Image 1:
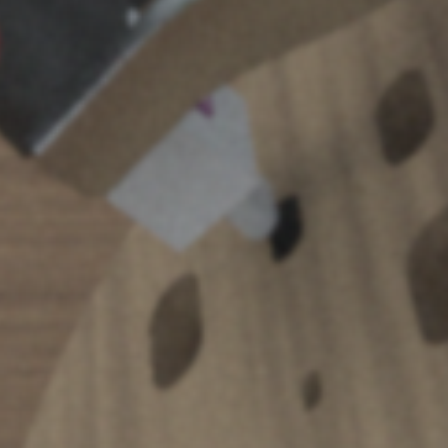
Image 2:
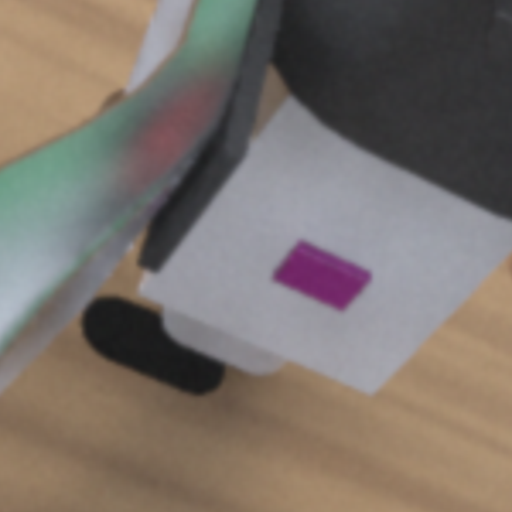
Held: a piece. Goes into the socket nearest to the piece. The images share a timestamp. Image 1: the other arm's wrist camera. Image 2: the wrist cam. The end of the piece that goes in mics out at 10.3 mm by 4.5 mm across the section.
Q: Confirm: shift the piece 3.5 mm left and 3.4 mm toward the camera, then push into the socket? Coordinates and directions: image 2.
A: Not yet. Tilt the piece's back end 3° away from the camera, pivoting on its leading end. Then make that move, and guide it straight in.
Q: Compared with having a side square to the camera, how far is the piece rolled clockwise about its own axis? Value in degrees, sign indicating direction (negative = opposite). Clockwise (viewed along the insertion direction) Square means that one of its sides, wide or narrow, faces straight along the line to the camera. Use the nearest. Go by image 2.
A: -21
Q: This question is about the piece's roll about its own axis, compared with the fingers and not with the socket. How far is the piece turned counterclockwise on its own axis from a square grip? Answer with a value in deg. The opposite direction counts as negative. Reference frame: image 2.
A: -1
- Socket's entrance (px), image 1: (285, 227)
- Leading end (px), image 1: (261, 211)
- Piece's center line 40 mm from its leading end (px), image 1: (18, 27)
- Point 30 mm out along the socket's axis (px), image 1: (94, 97)
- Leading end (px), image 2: (222, 335)
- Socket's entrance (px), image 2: (154, 344)
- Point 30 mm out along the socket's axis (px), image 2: (367, 82)
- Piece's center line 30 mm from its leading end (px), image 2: (428, 90)
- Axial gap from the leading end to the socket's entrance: 1.5 mm
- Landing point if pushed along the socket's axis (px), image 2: (213, 346)
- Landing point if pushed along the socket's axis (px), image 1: (270, 217)
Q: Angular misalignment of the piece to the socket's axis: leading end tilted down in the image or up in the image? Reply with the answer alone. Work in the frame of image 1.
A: Down
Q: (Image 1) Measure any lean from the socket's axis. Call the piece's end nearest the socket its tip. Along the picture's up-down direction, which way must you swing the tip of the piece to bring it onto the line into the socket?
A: Upward
